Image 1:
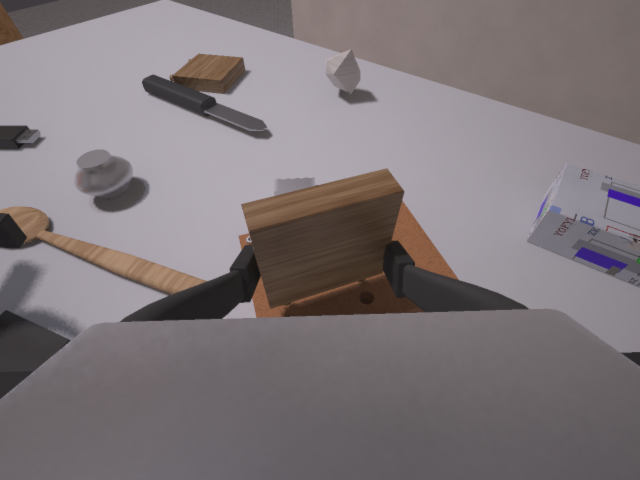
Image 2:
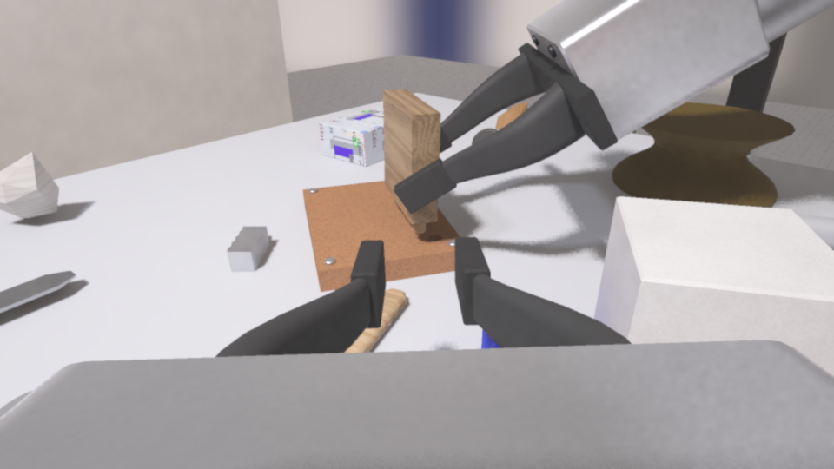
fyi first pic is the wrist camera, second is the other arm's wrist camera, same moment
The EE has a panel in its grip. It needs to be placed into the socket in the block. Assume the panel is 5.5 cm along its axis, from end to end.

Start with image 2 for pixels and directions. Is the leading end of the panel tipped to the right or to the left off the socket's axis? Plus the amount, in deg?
1° left
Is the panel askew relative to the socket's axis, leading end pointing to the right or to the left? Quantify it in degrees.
1° left
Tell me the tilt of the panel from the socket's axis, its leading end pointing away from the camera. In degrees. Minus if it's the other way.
-1
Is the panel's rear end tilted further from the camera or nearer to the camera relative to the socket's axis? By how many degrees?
1° further
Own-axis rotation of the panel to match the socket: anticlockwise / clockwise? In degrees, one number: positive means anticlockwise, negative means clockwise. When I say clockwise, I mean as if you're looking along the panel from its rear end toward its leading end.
-1
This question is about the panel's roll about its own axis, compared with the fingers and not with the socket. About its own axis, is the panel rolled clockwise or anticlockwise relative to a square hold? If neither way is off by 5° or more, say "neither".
Anticlockwise
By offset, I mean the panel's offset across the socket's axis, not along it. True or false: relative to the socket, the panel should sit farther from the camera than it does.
True
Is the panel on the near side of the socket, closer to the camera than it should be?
Yes
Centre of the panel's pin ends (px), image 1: (323, 288)
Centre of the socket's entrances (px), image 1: (330, 308)
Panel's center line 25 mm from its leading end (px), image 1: (323, 254)
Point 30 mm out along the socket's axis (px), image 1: (330, 268)
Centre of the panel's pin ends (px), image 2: (408, 216)
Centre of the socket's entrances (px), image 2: (424, 222)
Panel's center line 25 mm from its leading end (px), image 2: (409, 166)
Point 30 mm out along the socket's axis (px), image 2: (424, 163)
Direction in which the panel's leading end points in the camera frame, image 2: [-0.01, 0.89, 0.45]
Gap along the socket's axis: 4.6 mm
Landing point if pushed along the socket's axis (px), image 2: (408, 224)
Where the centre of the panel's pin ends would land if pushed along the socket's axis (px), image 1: (323, 293)
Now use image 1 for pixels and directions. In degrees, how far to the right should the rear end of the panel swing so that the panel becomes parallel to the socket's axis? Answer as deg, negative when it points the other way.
-1
